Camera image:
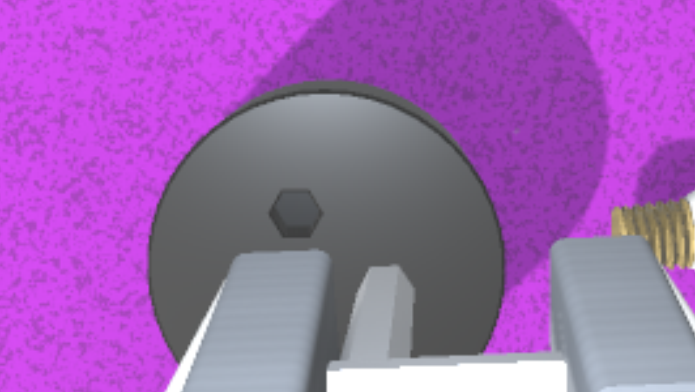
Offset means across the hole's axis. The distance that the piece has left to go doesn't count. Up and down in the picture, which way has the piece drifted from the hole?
Down
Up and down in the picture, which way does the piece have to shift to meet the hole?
Up
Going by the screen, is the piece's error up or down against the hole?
The error is down on the screen.
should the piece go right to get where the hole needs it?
no
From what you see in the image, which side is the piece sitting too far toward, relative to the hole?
The right
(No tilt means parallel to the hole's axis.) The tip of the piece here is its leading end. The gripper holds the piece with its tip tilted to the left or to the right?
The tip is tilted to the right.
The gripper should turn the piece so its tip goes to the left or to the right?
So the tip goes to the left.
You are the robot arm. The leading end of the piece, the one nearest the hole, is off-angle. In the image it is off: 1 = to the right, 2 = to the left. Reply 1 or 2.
1
